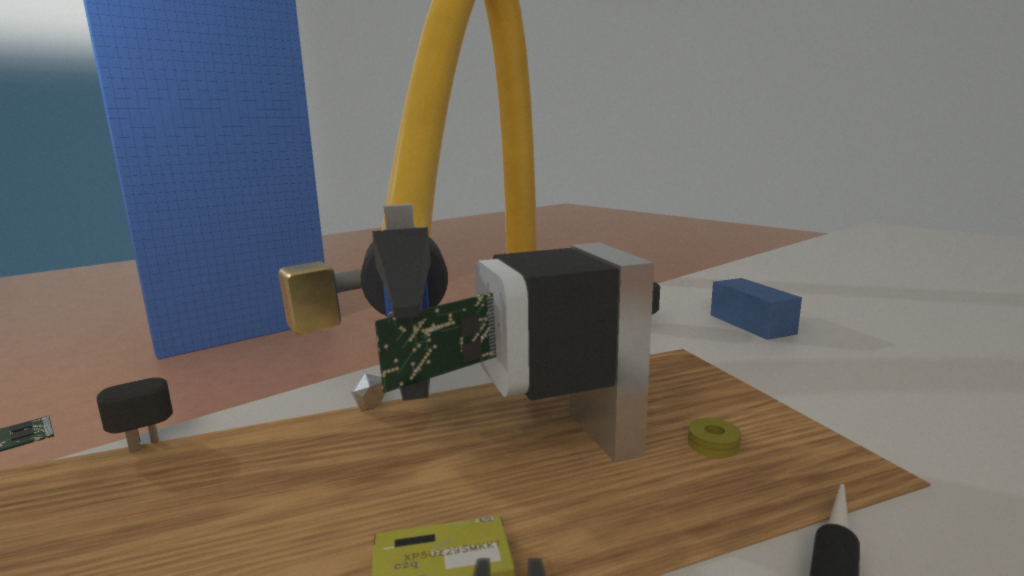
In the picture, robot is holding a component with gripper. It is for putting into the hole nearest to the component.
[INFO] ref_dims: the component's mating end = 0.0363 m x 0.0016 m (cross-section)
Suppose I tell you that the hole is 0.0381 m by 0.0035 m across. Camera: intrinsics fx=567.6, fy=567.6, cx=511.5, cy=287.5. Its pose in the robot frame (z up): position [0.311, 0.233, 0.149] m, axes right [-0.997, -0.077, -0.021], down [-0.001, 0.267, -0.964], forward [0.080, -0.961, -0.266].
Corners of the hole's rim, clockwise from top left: (499, 292), (501, 293), (503, 361), (501, 359)
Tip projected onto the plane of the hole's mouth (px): (500, 324)
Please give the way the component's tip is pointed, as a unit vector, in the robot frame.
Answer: [-0.76, -0.65, 0.02]
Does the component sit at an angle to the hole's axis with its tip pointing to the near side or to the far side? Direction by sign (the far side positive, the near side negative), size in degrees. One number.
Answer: 15.7
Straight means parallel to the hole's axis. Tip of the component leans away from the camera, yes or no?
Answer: Yes
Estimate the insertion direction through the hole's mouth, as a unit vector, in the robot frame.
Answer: [-0.92, -0.40, 0.00]
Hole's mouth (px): (501, 327)
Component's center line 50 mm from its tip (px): (408, 349)
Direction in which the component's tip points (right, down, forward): [0.81, -0.20, 0.56]
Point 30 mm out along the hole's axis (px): (446, 334)
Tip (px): (494, 325)
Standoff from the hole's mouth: 3.5 mm
